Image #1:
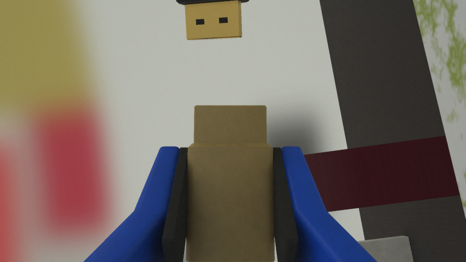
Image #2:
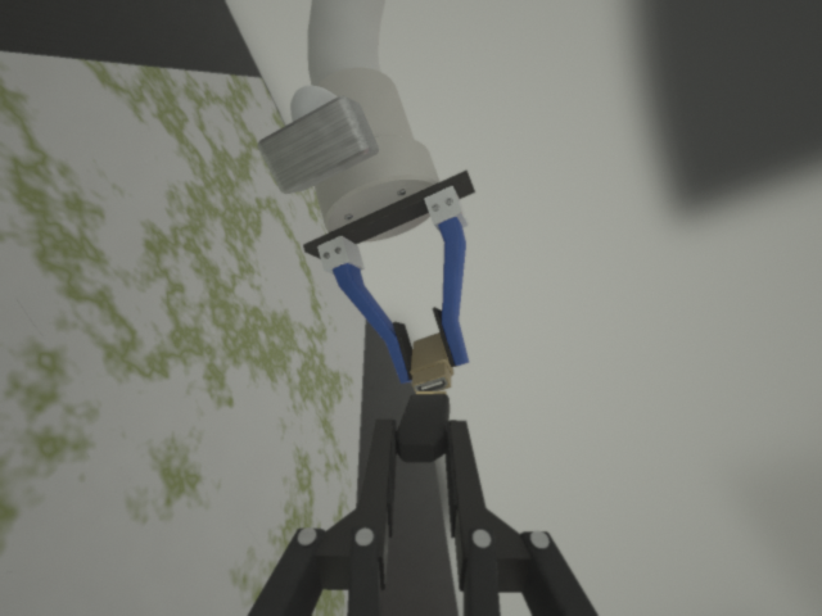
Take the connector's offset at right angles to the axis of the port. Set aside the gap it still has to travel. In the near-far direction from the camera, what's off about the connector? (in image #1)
It's too near the camera.
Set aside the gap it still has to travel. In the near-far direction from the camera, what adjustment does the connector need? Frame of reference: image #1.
Move it farther from the camera.
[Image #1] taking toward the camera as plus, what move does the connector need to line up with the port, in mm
-7.9 mm
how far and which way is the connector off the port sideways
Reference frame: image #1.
4.0 mm left
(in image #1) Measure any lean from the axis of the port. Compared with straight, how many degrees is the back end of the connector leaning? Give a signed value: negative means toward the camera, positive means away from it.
-19°
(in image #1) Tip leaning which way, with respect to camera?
Away from the camera.
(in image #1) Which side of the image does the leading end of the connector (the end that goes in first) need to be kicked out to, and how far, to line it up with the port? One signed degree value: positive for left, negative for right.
3°
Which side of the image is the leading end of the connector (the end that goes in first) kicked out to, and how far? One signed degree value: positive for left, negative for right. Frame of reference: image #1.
-3°
